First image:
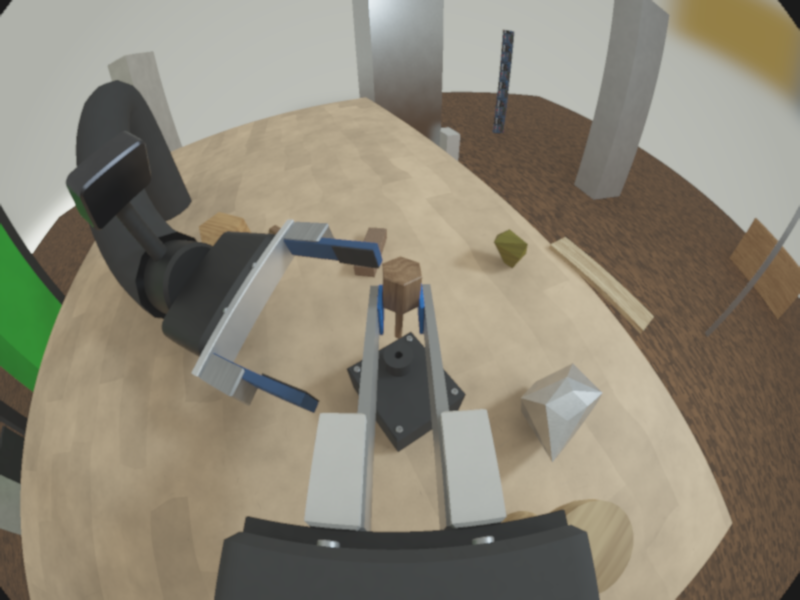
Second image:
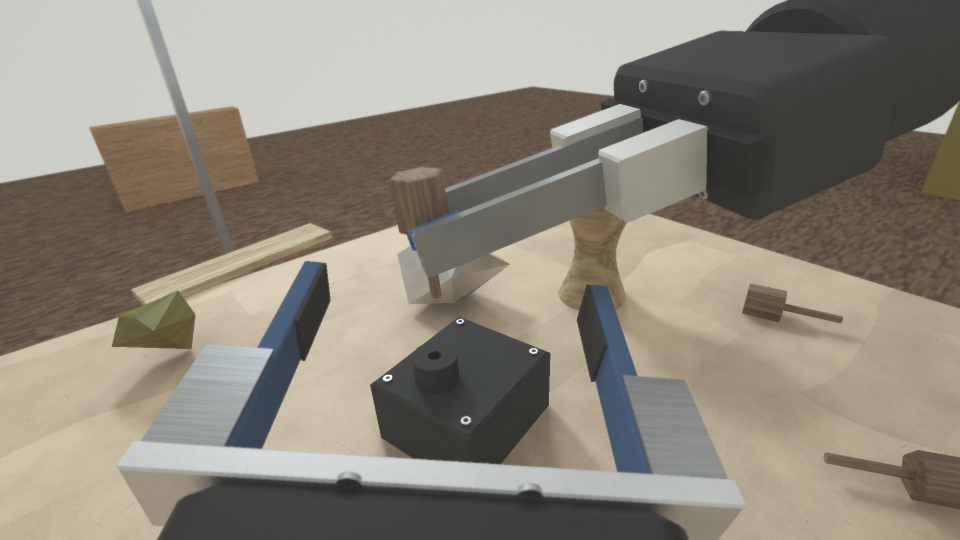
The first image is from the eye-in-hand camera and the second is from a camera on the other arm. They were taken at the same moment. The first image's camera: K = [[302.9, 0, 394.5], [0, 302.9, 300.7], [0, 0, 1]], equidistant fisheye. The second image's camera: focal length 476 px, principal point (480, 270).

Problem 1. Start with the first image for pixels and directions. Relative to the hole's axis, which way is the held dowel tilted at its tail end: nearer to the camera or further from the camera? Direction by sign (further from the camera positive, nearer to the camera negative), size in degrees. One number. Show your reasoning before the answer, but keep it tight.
If it were straight, the held dowel would be seen about 33° from end-on
It's seen about 36° from end-on
Its tail end leans 36 - 33 = 3° further from the camera, so its tip points nearer to the camera
Final answer: +3

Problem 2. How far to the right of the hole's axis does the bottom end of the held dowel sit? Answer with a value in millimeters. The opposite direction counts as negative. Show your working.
Tip at (398, 335), hole at (398, 354)
Gap along the axis ≈ 27.3 mm
Pushed straight in, it lands at (399, 359)
Its miss has a component of 0.6 px to the right
Scale that way ≈ 1.62 px/mm
Offset = 0.6 / 1.62 = 0.4 mm
Final answer: +0.4

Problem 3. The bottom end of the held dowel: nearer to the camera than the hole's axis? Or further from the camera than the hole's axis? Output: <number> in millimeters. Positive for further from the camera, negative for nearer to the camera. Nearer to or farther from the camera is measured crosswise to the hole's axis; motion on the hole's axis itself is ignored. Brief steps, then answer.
The first image: tip at (398, 335), hole at (398, 354)
The second image: tip at (436, 296), hole at (434, 355)
Let g be the gap along the axis, d the offset away from the first image's camera, and s the offset to the right in the first image
s ≈ 0.4 mm
In the first image it looks 10.4 mm out along the axis: 0.49 g + 0.87 d = 10.4
In the second image it looks 22.1 mm out along the axis: 0.78 g - 0.13 d + 0.61 s = 22.1
Solving: g = 27.4 mm, d = -3.5 mm
Final answer: -3.5

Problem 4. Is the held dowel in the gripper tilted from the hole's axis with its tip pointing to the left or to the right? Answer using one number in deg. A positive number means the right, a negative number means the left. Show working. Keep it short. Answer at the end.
Tip at (398, 335)
30 mm back along its center line: (400, 298)
If it were straight, that would be at (396, 300)
The difference has a component of 3.7 px to the right
At about 2.15 px/mm, that's 3.7 / 2.15 = 1.7 mm
Its tail end leans asin(1.7 / 30) = 3° that way, so its tip points to the left
Final answer: -3
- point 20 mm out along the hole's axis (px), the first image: (397, 337)
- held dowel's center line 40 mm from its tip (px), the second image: (419, 196)
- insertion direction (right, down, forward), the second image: [0.05, 0.87, 0.48]
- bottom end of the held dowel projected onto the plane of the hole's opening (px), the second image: (442, 352)

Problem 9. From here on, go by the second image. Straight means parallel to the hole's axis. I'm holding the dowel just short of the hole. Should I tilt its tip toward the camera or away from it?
Away from the camera.

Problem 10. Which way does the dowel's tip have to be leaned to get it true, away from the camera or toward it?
Away

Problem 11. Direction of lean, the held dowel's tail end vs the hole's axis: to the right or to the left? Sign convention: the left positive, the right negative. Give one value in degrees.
+3
